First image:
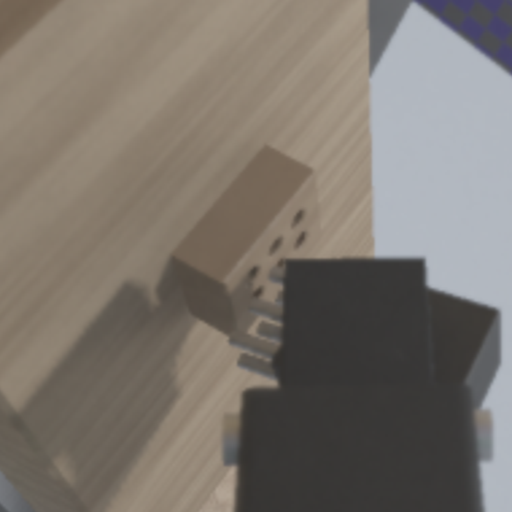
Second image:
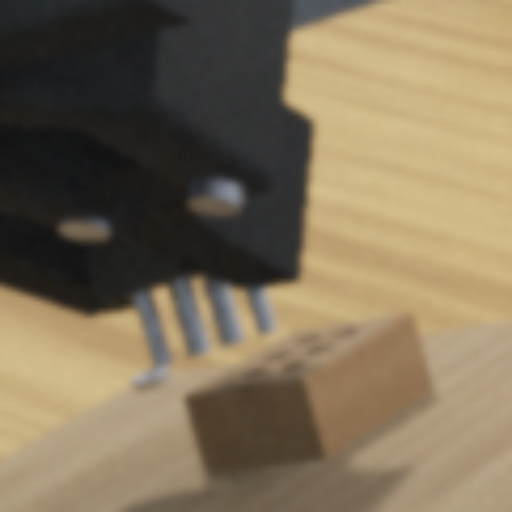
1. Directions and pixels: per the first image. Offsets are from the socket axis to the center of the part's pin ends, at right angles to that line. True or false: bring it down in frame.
False
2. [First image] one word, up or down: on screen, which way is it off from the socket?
down
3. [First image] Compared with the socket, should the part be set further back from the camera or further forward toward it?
Further back
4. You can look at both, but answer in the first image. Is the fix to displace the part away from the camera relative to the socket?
Yes
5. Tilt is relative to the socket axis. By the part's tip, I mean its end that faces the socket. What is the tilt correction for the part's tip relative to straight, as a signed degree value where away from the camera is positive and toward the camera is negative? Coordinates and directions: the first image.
-3°
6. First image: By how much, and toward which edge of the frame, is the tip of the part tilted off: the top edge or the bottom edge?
10° toward the bottom edge
